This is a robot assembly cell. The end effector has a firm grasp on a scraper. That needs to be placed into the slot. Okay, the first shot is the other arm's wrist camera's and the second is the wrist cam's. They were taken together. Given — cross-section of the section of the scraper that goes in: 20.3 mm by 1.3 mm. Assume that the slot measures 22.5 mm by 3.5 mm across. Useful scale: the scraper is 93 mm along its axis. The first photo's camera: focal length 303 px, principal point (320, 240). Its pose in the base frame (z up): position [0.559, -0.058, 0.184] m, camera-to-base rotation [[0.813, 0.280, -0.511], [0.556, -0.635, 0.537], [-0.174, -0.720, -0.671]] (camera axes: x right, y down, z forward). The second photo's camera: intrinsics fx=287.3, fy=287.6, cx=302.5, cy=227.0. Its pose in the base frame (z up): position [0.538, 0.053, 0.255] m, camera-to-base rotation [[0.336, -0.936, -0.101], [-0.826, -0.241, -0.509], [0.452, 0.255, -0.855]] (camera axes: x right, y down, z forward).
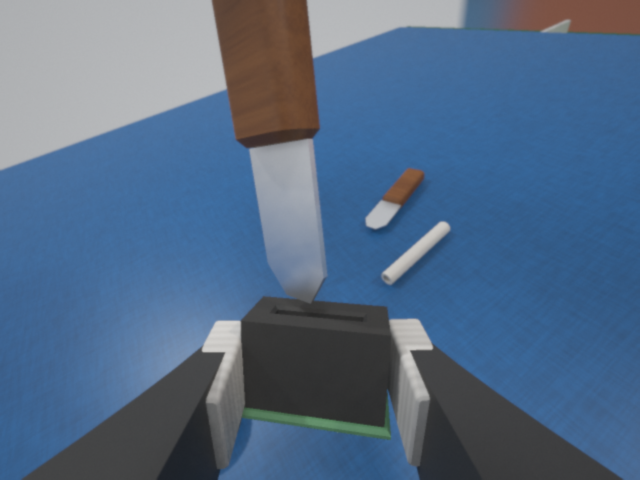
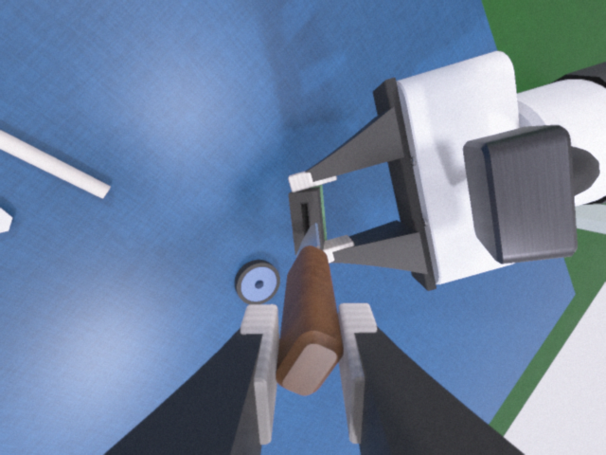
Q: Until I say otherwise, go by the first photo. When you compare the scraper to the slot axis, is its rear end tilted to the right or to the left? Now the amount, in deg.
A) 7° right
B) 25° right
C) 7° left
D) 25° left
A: C

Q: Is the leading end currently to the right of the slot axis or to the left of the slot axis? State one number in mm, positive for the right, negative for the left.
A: -4.9

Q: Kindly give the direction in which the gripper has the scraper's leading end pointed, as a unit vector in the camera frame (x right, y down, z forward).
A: [0.11, 0.96, 0.27]

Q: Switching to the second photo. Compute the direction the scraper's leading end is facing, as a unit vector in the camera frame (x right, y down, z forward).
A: [0.01, -0.33, 0.94]

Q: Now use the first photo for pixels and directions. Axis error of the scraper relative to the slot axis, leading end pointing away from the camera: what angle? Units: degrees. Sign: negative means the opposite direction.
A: +4

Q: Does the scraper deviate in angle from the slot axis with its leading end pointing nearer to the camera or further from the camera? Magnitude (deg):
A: 4° further

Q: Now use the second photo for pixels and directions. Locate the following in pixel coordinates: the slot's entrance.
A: (305, 223)

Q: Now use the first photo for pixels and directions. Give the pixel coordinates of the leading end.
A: (299, 298)

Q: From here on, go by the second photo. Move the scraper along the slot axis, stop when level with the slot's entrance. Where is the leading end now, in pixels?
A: (307, 232)

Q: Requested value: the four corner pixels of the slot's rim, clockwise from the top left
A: (300, 204), (306, 203), (311, 243), (304, 243)

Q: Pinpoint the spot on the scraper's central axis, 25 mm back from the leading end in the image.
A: (307, 253)

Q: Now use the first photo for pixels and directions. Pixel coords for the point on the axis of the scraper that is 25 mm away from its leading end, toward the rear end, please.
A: (285, 200)

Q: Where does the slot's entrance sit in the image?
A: (318, 313)

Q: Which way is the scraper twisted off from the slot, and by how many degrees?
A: Clockwise, 34°

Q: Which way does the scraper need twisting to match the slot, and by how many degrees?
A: Counterclockwise, 34°

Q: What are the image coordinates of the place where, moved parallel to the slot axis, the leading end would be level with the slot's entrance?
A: (299, 311)

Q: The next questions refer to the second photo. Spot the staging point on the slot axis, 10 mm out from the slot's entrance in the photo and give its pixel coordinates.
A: (303, 228)

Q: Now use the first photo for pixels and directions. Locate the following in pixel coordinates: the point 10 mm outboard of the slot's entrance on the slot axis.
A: (319, 275)

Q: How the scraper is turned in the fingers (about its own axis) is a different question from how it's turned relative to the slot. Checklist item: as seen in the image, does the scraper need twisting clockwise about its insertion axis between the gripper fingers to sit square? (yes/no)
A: No

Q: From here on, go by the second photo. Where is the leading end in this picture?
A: (306, 234)

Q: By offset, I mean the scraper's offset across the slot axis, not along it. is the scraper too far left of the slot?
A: no

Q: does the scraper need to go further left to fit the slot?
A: yes

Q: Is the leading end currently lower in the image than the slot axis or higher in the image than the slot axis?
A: Lower

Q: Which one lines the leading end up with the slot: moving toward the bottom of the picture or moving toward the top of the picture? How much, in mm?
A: 4.9 mm up
